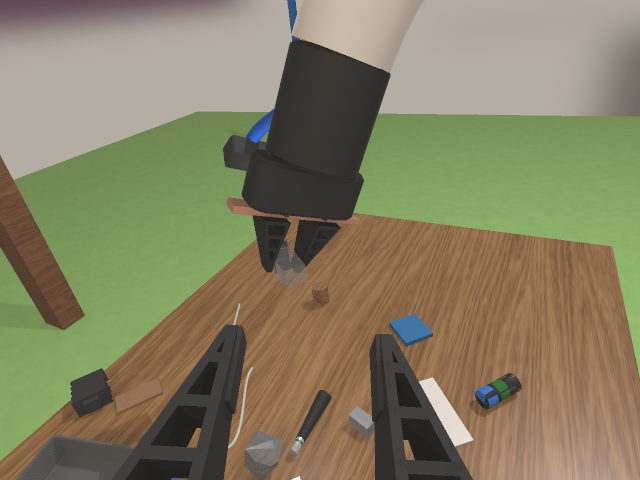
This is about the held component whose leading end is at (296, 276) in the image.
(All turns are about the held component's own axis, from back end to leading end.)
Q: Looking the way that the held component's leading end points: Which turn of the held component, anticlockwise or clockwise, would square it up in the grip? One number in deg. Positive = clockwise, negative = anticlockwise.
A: -23.4

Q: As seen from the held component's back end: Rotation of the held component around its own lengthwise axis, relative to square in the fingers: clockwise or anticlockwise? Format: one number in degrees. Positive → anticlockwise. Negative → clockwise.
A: -23.4
